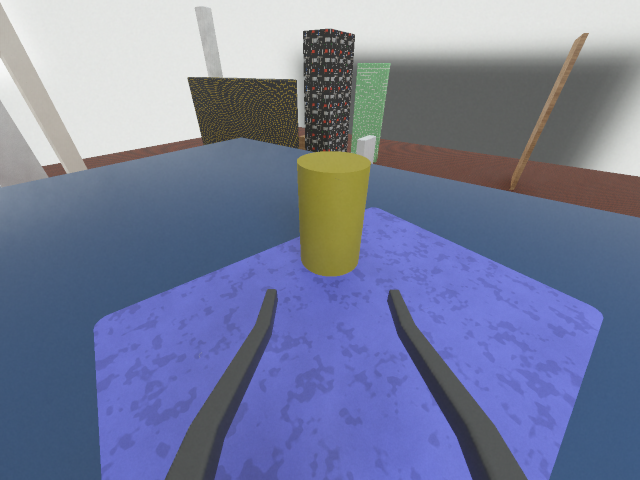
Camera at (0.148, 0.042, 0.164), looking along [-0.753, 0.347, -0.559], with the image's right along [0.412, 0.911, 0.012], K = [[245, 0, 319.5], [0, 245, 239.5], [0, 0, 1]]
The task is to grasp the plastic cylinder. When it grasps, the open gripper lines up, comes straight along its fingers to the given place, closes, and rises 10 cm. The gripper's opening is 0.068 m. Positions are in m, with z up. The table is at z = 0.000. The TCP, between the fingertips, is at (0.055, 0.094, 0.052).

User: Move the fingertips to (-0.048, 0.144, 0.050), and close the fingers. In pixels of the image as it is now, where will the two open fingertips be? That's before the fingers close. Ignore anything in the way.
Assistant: (297, 211) and (364, 211)

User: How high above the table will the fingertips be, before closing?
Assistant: 0.050 m

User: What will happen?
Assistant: It's held firmly, and lifts cleanly.
